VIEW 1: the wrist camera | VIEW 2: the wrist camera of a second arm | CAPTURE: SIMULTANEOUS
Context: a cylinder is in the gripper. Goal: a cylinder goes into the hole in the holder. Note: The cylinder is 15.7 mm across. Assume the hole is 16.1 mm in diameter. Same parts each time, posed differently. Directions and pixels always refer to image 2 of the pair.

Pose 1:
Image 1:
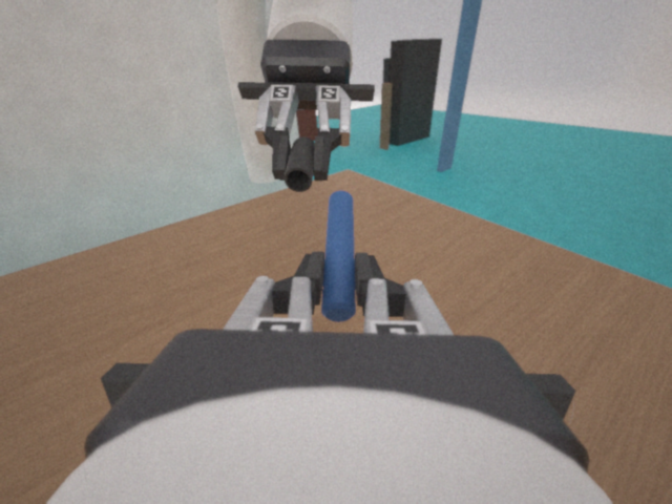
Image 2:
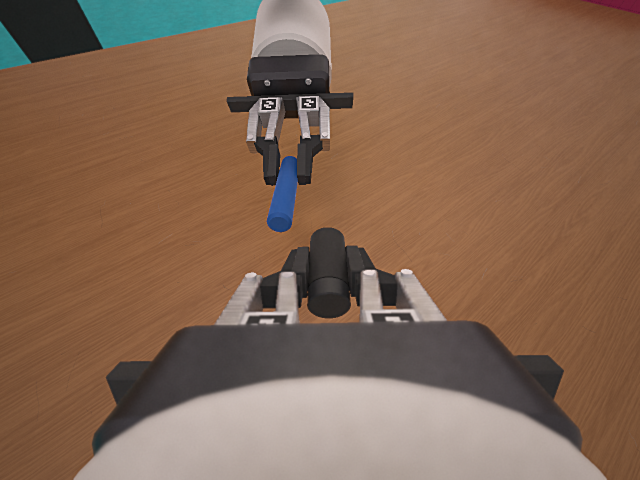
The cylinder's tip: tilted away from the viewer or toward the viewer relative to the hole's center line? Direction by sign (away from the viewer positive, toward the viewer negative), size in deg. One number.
0
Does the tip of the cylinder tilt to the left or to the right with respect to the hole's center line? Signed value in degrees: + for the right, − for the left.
0
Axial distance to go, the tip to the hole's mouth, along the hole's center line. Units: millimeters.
17.9 mm

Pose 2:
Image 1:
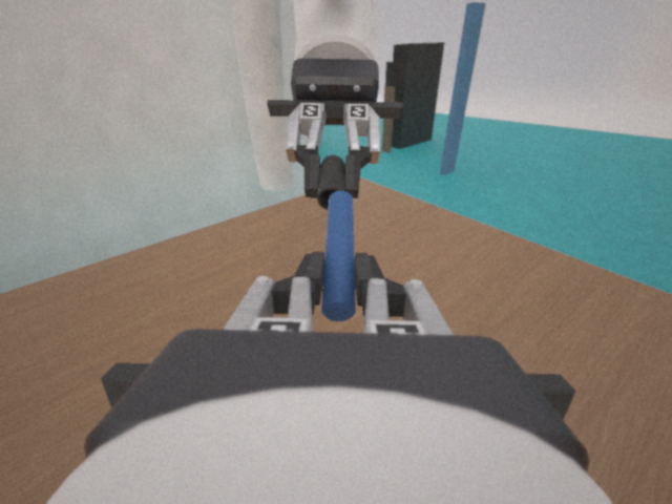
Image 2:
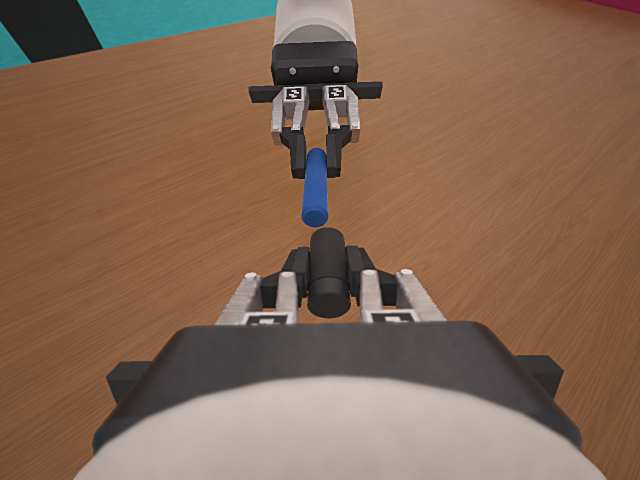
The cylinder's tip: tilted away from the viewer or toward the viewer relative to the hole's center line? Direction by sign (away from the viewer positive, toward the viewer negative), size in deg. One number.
0
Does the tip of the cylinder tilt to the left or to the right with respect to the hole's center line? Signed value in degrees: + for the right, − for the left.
0
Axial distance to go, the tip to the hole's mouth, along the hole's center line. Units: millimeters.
10.1 mm

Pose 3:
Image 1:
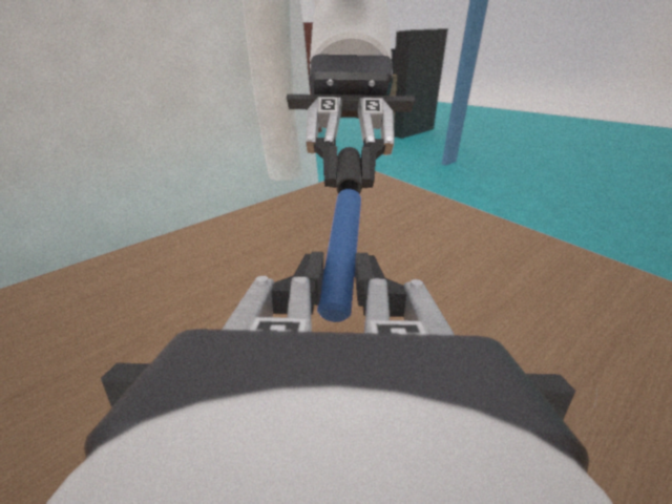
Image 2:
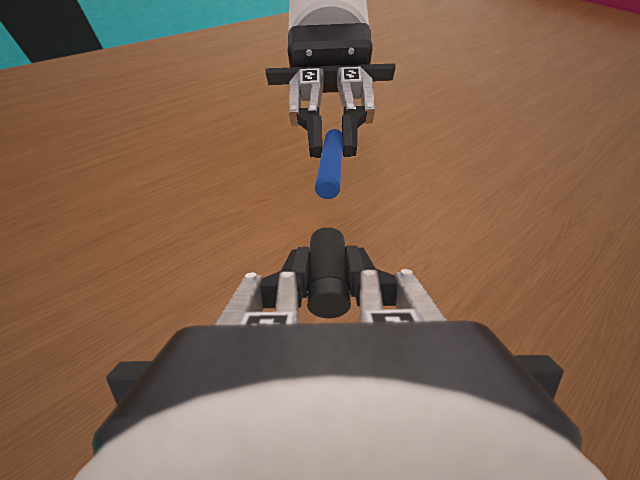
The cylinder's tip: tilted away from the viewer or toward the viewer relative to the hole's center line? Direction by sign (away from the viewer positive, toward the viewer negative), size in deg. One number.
0
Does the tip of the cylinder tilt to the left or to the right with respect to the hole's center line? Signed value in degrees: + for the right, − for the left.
-5
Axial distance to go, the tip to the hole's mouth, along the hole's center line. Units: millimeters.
29.8 mm

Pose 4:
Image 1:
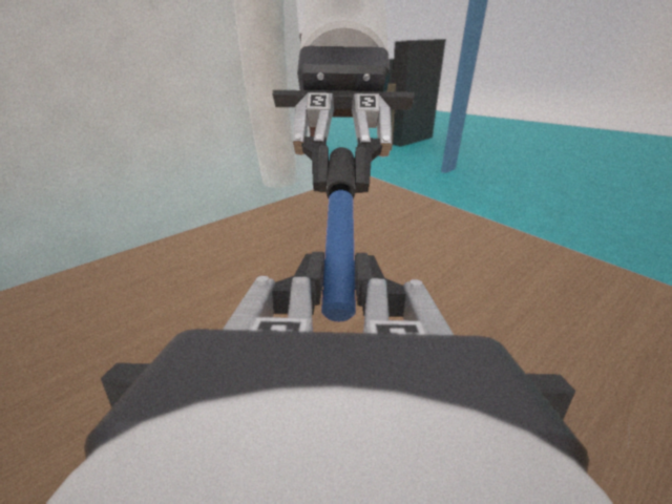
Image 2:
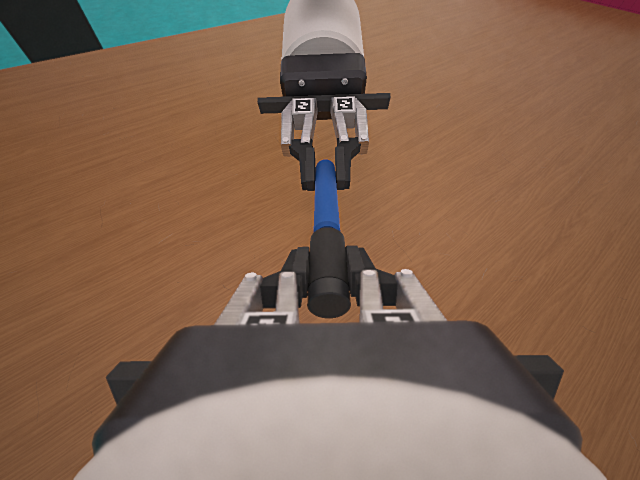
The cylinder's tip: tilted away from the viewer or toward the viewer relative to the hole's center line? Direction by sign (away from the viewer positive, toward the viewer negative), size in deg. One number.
0
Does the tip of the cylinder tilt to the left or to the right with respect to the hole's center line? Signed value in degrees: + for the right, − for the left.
0
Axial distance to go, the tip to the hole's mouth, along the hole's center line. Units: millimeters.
6.0 mm

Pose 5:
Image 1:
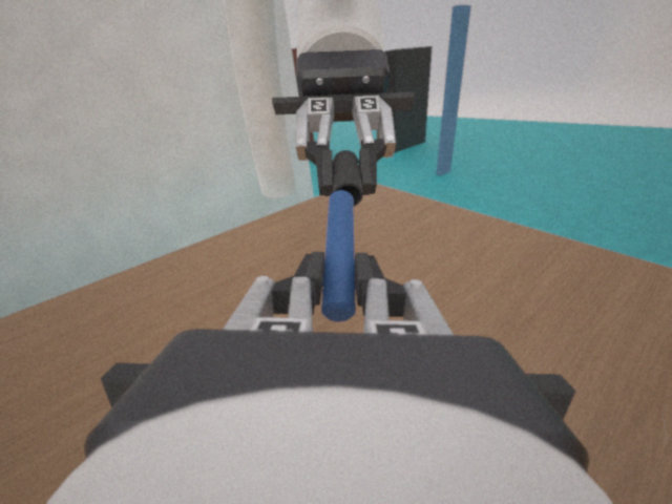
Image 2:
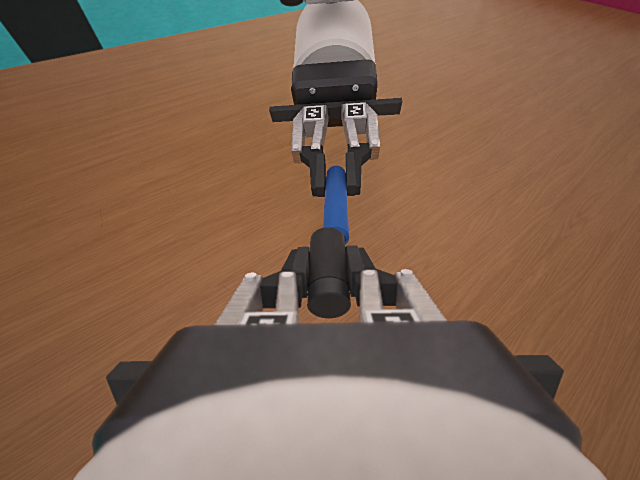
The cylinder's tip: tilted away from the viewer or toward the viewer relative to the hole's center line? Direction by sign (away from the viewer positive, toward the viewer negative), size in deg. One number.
-2
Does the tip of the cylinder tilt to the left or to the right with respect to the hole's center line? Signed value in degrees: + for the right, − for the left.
-2
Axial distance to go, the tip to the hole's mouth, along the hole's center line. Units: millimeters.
1.7 mm

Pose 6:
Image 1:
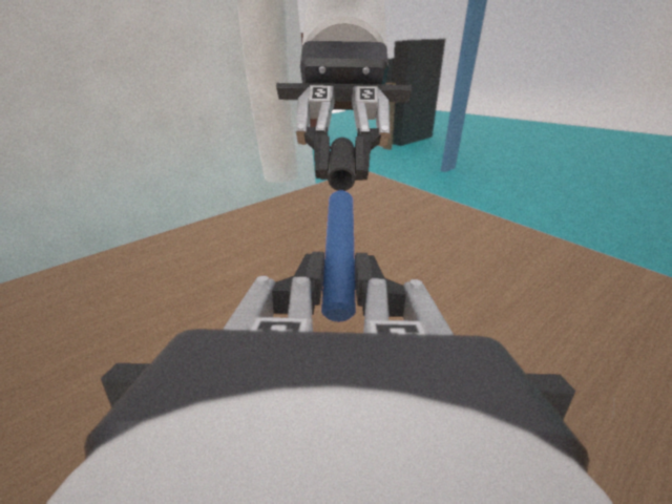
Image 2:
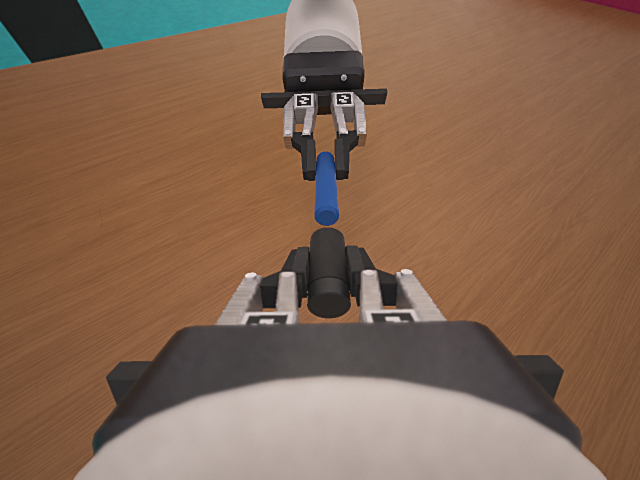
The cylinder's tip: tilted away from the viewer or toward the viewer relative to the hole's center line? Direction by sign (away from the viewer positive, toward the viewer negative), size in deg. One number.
0
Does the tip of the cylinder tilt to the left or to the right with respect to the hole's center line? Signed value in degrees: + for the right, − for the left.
0
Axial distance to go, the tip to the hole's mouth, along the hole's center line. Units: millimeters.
21.7 mm
